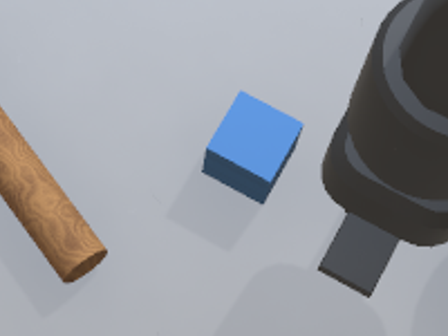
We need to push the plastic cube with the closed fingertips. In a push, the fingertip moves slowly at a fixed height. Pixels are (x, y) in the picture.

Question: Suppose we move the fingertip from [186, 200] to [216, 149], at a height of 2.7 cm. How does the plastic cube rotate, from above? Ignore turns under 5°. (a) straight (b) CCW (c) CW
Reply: c
